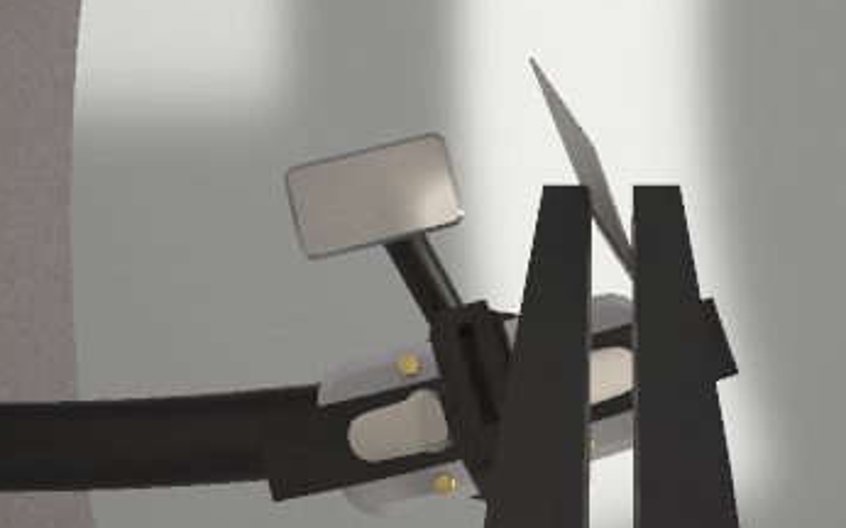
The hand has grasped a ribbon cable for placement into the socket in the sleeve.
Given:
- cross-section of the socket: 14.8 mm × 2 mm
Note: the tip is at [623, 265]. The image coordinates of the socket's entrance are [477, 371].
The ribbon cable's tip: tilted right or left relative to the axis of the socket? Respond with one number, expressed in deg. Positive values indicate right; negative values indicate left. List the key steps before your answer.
Tip at [623, 265]
30 mm back along its center line: [580, 153]
If it were straight, that would be at [627, 126]
The difference has a component of 50.4 px left
At about 9.2 px/mm, that's 50.4 / 9.2 = 5.5 mm
Its tail end leans asin(5.5 / 30) = 11° that way, so its tip points right
=> 11
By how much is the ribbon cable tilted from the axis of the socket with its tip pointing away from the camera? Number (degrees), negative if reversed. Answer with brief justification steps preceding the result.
If it were straight, the ribbon cable would be seen about 30° from end-on
It's seen about 25° from end-on
Its tail end leans 30 - 25 = 5° towards the camera, so its tip points away from the camera
=> 5
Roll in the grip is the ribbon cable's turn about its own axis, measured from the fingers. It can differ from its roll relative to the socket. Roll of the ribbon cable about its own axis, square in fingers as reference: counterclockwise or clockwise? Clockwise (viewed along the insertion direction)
Counterclockwise
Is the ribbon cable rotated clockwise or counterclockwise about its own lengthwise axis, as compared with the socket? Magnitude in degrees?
10° counterclockwise
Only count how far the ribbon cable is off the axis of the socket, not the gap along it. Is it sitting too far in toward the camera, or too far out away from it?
Too far out away from it
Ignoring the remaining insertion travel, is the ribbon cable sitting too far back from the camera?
Yes.
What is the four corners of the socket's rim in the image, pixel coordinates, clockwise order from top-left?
[456, 325], [470, 322], [499, 419], [484, 423]
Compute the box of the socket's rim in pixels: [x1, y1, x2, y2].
[456, 322, 499, 423]
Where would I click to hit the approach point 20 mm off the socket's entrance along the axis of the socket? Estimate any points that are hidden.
[453, 300]
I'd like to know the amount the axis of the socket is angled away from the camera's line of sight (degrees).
25
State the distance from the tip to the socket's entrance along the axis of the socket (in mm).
1.6
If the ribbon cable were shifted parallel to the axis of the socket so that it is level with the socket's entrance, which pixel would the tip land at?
[623, 271]
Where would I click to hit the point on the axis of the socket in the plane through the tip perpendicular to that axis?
[475, 366]
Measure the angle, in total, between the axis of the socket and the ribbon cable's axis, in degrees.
12
